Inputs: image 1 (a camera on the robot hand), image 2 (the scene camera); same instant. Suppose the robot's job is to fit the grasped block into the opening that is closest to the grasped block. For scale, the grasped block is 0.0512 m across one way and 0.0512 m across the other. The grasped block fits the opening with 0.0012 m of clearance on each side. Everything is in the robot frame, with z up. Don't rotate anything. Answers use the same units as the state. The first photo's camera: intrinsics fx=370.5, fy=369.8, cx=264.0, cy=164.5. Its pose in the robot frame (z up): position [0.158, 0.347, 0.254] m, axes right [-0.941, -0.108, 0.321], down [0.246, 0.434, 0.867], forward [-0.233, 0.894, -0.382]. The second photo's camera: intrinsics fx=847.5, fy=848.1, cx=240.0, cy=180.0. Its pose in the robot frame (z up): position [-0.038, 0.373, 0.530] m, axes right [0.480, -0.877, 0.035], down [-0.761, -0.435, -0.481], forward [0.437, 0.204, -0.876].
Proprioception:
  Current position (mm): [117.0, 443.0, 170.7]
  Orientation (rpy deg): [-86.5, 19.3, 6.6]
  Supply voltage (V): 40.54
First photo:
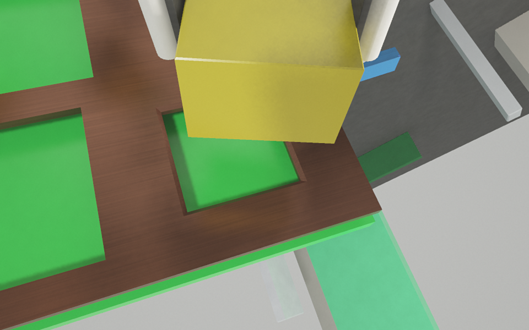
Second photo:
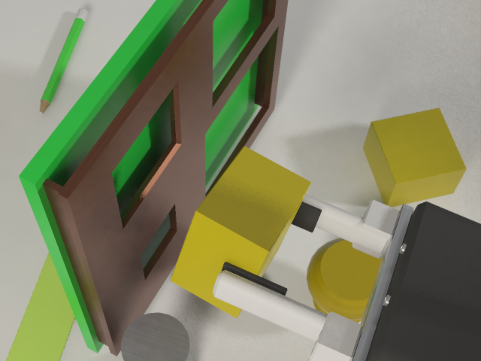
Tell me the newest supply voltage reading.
40.54 V
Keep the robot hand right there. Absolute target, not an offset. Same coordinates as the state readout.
[117.0, 443.0, 170.7]
